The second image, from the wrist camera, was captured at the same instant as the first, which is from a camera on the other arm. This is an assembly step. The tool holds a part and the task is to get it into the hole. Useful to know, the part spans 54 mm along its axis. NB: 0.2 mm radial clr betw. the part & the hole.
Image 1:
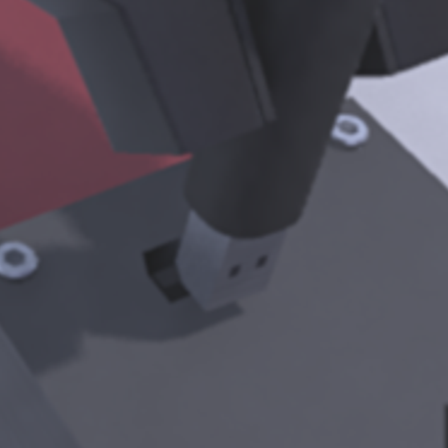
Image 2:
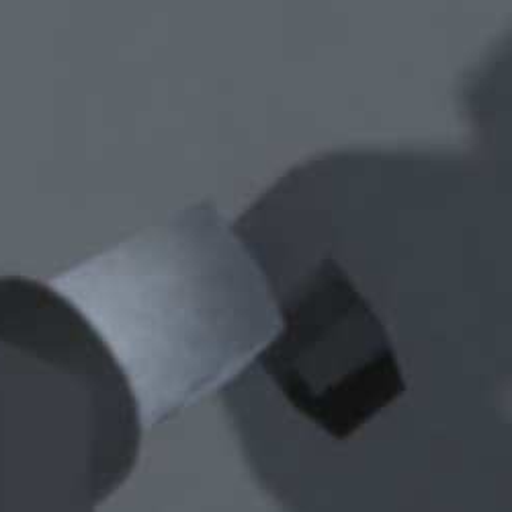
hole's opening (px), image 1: (182, 266)
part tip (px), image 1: (215, 278)
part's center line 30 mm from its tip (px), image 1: (285, 66)
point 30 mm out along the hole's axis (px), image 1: (222, 70)
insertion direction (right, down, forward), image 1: [0.00, 0.72, 0.69]
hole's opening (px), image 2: (328, 356)
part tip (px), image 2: (217, 294)
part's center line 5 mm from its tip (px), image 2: (150, 332)
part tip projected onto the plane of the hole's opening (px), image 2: (265, 267)
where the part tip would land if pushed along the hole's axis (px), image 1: (210, 302)

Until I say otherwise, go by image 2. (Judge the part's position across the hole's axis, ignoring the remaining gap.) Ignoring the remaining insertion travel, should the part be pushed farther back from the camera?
No.

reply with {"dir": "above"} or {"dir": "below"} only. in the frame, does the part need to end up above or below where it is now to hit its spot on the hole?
{"dir": "below"}

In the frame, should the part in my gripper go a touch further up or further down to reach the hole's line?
down

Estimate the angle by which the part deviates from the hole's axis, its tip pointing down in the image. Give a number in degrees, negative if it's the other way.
-1
